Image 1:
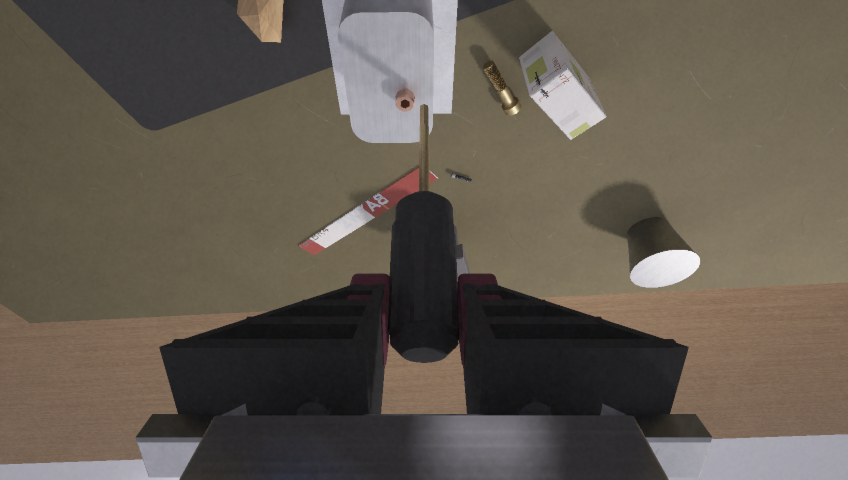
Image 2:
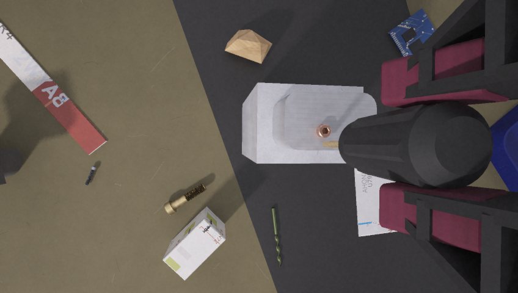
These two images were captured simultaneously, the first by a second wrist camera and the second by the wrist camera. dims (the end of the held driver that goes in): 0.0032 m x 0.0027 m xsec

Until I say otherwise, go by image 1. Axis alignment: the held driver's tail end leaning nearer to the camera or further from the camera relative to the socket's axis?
Further
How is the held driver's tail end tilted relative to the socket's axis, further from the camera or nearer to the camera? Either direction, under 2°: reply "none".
Further
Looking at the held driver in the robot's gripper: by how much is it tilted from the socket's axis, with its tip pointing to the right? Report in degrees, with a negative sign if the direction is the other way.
1
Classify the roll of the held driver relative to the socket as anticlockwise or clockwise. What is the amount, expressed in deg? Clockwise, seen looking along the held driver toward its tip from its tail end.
Unclear from this view: probably between 19° clockwise and 11° anticlockwise. A closer look or another angle would help.
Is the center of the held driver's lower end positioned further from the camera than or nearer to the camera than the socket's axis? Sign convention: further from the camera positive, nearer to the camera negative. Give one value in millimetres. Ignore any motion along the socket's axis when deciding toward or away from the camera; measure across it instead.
0.4
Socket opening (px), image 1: [405, 104]
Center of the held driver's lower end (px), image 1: [424, 107]
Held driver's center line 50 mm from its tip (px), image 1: [424, 227]
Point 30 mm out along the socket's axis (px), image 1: [404, 162]
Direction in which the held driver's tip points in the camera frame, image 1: [0.00, -0.83, 0.55]
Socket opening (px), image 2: [325, 130]
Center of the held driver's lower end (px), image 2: [325, 144]
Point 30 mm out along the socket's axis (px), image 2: [354, 128]
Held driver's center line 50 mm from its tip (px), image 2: [370, 144]
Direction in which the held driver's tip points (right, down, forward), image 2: [-0.05, -0.01, 1.00]
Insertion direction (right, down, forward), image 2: [-0.14, -0.03, 0.99]
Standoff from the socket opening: 1.2 mm
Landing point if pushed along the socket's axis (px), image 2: [324, 144]
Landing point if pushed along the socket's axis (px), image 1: [424, 105]
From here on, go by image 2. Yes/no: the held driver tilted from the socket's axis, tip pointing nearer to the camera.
No
